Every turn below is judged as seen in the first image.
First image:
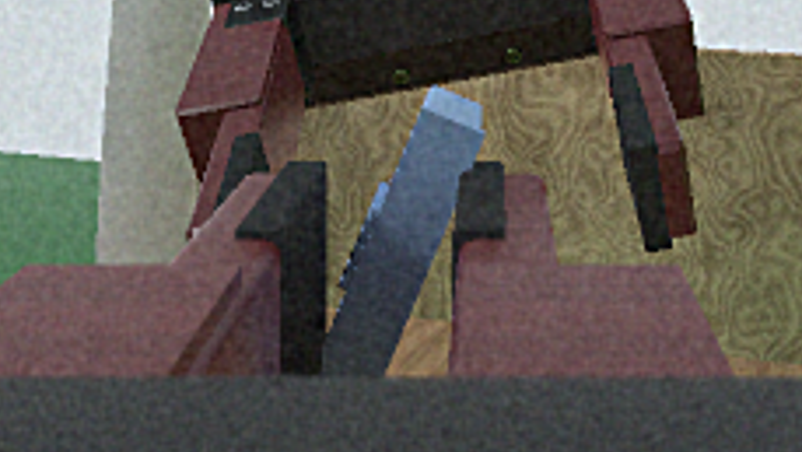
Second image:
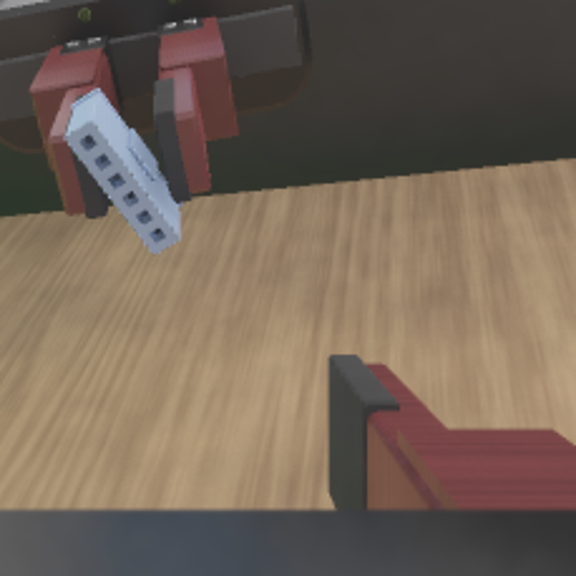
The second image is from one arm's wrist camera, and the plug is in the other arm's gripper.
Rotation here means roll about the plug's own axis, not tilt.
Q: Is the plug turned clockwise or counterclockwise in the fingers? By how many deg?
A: 23° clockwise
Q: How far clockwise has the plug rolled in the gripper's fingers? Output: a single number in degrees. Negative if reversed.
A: +23
